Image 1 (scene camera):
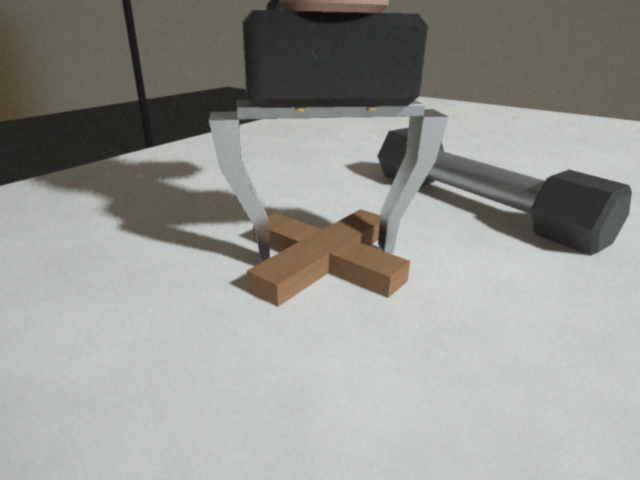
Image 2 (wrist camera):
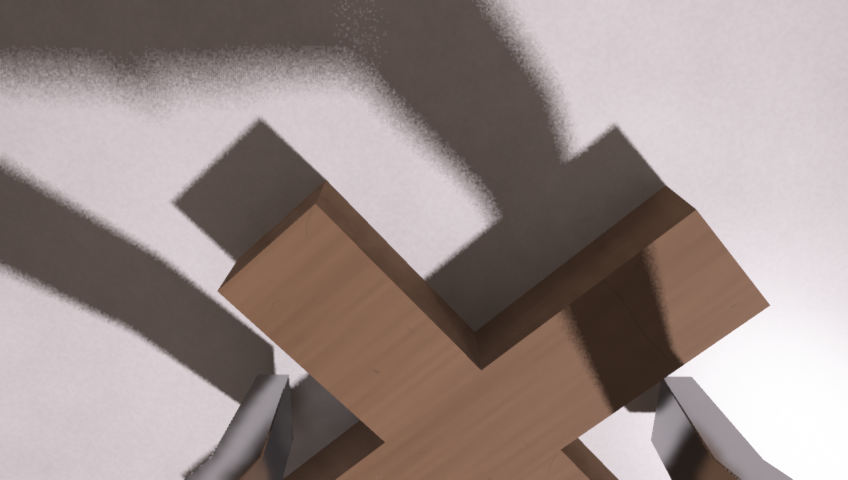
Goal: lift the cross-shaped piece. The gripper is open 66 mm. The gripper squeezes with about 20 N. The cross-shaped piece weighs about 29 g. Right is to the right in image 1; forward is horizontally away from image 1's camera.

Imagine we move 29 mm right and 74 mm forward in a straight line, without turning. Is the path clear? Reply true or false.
false
